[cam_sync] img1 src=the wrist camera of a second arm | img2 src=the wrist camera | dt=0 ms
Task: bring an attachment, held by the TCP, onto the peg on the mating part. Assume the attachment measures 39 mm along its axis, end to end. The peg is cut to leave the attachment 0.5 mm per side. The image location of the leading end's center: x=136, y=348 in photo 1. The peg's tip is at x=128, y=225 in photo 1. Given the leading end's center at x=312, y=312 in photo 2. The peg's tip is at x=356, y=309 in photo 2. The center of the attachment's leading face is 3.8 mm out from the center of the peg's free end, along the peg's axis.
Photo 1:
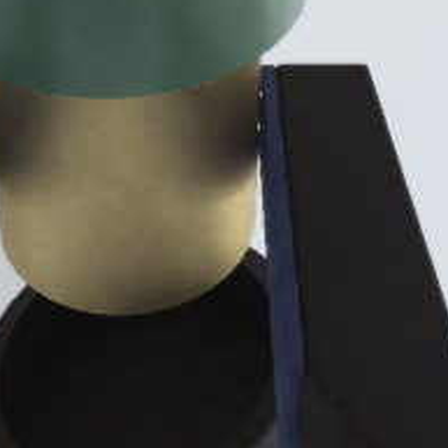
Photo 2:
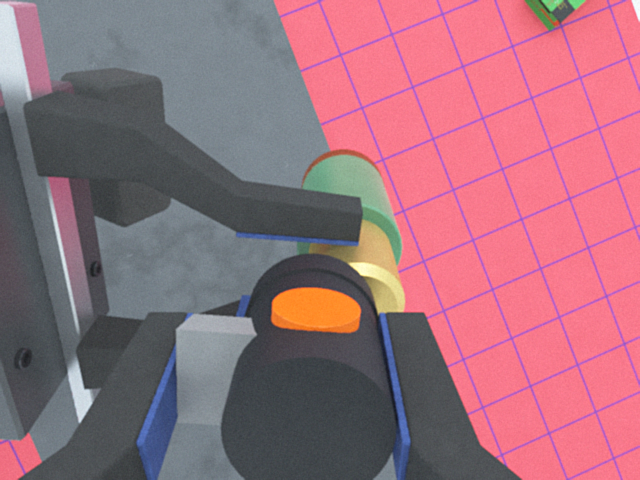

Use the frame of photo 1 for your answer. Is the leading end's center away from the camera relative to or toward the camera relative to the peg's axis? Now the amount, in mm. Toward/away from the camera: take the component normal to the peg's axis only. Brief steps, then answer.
Photo 1: leading end at x=136, y=348, peg at x=128, y=225
Photo 2: leading end at x=312, y=312, peg at x=356, y=309
Let g be the gap along the axis, d the offset away from photo 1's camera, and s the offset to the right in photo 1
s ≈ 0.2 mm
In photo 1 it looks 10.2 mm out along the axis: 0.69 g - 0.72 d = 10.2
In photo 2 it looks -10.0 mm across the axis (right is positive): 0.95 d + 0.3 s = -10.0
Solving: g = 3.7 mm, d = -10.6 mm
Answer: toward, 10.6 mm
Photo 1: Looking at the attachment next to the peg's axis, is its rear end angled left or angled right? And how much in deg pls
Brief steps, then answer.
Leading end at x=136, y=348
10 mm back along its center line: x=160, y=421
If it were straight, that would be at x=139, y=420
The difference has a component of 20.6 px right
At about 11.07 px/mm, that's 20.6 / 11.07 = 1.9 mm
Its rear end leans asin(1.9 / 10) = 11° that way, so its leading end points left
Answer: right, 11 degrees
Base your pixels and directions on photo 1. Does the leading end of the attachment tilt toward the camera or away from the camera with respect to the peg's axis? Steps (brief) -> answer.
Leading end at x=136, y=348
10 mm back along its center line: x=160, y=421
If it were straight, that would be at x=139, y=420
The difference has a component of 3.0 px toward the camera
At about 10.04 px/mm, that's 3.0 / 10.04 = 0.3 mm
Its rear end leans asin(0.3 / 10) = 2° that way, so its leading end points away from the camera
Answer: away
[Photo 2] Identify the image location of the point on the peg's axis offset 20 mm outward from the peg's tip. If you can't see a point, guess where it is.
x=363, y=371
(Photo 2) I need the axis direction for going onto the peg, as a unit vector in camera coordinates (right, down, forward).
[0.00, -0.48, 0.88]
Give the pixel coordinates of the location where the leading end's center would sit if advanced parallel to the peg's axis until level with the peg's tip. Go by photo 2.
x=312, y=302
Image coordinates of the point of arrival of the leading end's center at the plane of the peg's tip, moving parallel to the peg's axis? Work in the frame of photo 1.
x=135, y=318
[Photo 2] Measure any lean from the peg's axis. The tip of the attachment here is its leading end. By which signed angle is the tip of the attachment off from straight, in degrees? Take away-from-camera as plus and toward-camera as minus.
+11°
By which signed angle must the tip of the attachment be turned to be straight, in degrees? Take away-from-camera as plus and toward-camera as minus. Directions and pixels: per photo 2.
-11°
